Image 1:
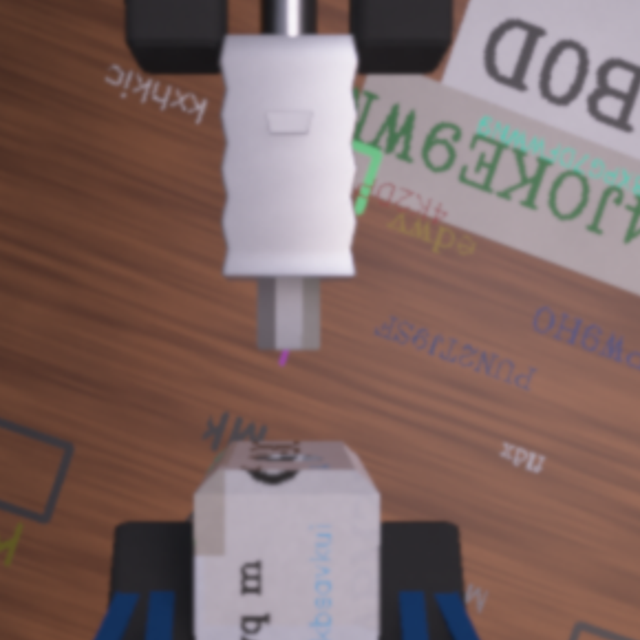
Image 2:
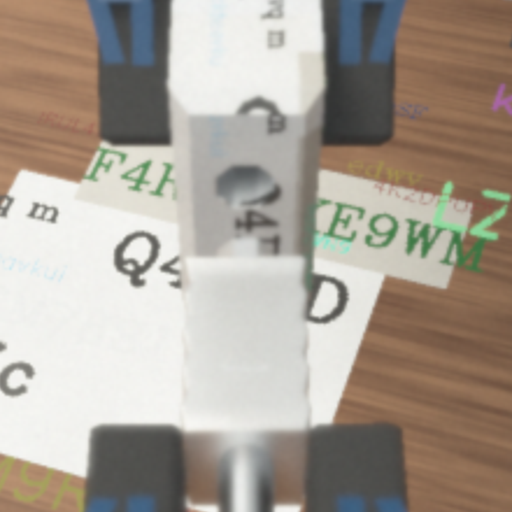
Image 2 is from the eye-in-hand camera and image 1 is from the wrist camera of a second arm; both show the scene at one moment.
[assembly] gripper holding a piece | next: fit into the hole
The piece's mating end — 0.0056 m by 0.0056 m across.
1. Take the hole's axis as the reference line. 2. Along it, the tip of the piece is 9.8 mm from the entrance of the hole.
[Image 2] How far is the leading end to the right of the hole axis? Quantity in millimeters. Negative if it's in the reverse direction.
0.0
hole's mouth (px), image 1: x=288, y=458
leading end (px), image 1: x=288, y=349
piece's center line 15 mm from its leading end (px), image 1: x=288, y=177
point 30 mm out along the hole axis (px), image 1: x=288, y=116
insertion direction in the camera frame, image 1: [0.00, 0.99, 0.17]
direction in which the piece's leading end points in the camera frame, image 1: [0.00, 0.99, 0.17]
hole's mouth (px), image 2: x=245, y=186
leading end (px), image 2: x=245, y=256
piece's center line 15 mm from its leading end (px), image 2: x=245, y=375
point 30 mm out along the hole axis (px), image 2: x=245, y=420
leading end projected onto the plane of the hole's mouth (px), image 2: x=245, y=186
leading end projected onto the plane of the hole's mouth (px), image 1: x=288, y=458
